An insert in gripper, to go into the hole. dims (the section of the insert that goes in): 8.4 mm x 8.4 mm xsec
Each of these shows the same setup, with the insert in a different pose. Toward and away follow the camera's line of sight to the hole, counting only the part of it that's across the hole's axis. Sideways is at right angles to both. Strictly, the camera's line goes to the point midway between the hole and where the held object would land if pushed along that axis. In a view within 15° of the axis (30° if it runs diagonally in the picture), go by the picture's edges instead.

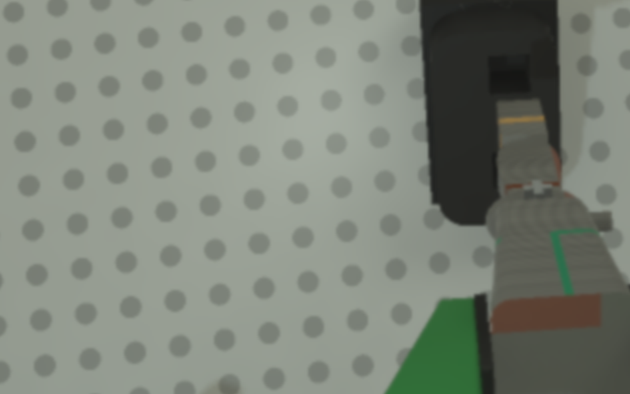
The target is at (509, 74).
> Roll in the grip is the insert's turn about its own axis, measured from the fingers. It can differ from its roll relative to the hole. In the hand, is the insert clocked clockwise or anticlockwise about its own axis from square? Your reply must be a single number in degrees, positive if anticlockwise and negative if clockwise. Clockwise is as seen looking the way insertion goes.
0
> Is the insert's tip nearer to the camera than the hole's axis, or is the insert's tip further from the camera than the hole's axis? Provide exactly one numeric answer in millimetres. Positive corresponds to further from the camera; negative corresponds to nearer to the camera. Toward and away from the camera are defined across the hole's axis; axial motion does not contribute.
0.0
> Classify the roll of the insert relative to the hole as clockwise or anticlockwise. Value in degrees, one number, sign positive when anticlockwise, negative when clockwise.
0
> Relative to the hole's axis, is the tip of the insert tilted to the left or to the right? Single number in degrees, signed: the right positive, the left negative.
0
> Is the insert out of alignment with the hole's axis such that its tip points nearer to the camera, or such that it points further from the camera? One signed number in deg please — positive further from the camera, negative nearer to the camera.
0

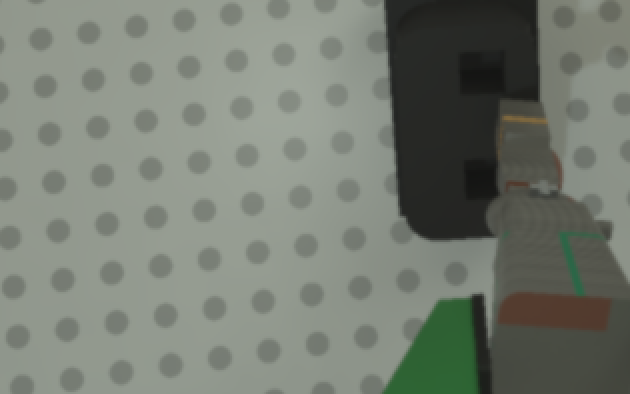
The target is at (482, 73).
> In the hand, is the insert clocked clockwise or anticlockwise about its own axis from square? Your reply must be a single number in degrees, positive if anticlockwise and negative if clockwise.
-9
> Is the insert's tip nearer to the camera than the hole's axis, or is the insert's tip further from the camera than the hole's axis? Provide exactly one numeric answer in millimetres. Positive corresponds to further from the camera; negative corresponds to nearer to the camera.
10.7
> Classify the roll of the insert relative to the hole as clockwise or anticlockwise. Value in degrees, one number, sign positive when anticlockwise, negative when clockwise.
-9
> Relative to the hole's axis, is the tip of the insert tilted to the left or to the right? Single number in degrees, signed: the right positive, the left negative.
0
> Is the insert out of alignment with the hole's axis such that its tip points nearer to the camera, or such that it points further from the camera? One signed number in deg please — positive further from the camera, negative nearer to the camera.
0

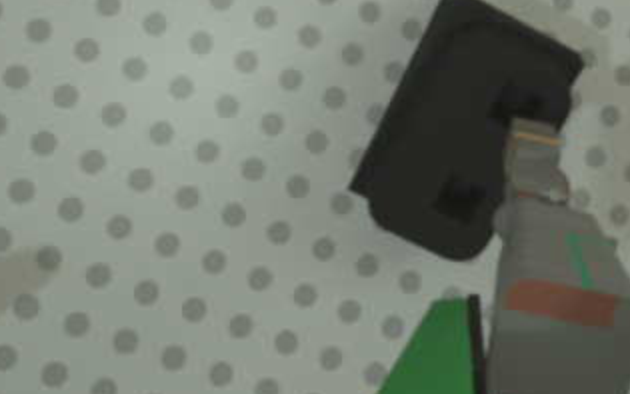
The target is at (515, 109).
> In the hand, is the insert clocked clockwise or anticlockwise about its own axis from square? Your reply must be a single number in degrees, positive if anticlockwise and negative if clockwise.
-16
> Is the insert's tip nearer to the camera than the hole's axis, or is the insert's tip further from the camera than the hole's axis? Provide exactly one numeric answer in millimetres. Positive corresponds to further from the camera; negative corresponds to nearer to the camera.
3.6
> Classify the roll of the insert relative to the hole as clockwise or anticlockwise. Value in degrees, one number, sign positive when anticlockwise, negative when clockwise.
17
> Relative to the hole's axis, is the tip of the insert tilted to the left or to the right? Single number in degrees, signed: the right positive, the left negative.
2
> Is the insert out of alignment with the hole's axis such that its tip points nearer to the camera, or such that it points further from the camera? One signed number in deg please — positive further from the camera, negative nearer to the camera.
2

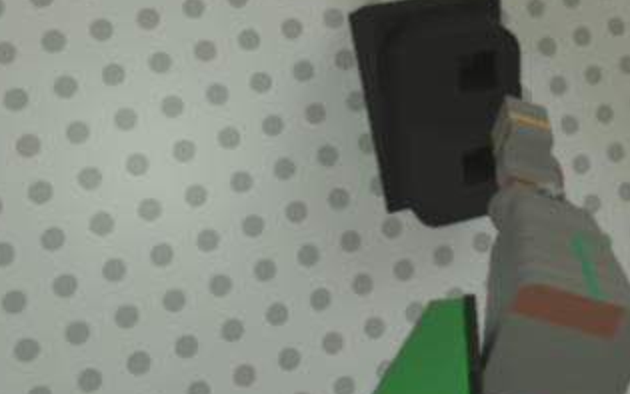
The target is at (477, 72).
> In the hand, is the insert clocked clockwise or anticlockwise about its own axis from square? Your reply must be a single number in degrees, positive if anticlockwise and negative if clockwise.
-22
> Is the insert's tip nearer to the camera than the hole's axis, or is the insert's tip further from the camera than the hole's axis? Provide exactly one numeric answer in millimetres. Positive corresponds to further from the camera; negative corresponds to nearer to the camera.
-4.7
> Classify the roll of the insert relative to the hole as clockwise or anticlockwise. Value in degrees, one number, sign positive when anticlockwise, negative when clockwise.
-22
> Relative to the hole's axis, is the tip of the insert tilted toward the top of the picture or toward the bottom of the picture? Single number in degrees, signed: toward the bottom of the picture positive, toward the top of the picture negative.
-15
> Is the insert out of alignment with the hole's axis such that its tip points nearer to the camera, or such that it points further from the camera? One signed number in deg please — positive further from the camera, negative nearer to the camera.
14

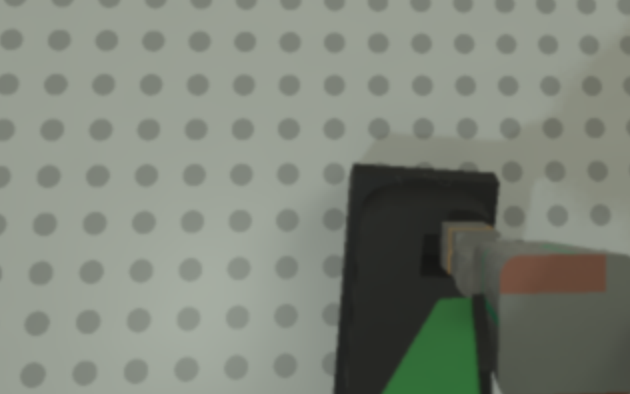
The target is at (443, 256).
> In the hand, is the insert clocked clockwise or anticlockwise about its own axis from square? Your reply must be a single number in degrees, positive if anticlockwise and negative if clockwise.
-5
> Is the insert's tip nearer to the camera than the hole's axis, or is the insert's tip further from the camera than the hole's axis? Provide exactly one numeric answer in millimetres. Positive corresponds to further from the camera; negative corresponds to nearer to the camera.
-3.1
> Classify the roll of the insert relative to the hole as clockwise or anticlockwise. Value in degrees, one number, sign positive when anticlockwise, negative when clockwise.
3
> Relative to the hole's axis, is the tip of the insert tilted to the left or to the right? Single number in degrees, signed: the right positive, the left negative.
-7
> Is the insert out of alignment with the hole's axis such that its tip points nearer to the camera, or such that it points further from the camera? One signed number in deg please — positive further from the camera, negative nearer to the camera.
9

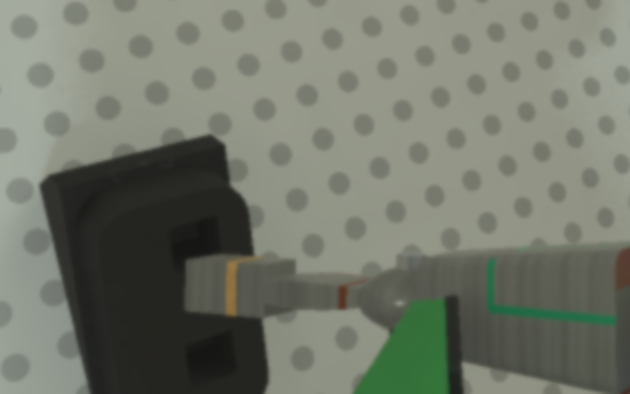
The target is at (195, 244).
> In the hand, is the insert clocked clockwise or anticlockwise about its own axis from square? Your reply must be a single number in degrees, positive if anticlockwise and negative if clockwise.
-6
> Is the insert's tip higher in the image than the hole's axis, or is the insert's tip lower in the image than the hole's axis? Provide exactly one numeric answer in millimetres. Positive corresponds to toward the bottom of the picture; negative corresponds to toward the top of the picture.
0.7
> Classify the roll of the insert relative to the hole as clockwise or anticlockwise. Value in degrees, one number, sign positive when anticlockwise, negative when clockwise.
-18
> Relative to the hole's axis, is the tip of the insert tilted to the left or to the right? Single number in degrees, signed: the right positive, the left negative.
-31
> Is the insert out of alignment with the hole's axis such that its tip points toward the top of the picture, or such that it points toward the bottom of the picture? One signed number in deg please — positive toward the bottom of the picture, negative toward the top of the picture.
8

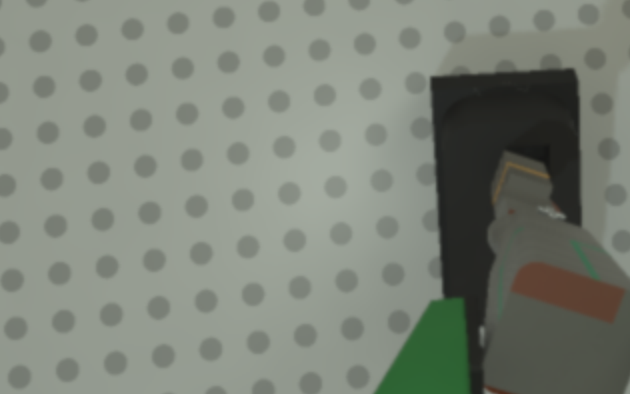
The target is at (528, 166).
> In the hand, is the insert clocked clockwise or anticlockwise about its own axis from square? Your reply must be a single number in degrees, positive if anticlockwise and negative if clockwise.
-22
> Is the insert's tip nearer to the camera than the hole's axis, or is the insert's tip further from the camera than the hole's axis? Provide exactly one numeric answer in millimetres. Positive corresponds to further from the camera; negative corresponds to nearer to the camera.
0.5
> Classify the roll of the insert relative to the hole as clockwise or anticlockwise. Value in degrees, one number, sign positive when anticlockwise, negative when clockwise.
-22
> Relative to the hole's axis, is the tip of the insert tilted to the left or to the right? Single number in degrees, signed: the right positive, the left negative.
-2
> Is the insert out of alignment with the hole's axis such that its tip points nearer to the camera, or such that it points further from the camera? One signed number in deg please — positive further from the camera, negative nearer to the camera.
9

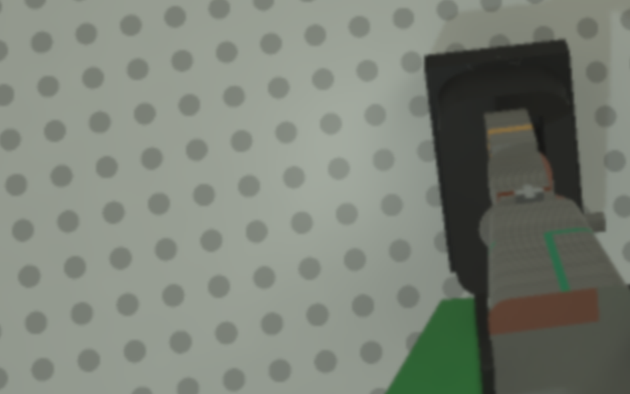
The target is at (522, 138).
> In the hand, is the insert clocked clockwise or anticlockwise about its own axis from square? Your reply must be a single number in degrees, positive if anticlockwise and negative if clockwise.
3
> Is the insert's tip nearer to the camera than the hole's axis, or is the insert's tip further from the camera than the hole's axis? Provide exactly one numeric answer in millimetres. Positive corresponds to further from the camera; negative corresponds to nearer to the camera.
-5.5
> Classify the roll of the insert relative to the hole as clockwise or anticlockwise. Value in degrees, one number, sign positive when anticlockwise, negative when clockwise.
-1
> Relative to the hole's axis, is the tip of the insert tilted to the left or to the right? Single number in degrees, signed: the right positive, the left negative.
-2
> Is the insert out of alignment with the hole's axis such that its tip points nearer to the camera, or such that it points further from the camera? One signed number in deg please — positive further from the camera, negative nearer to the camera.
2
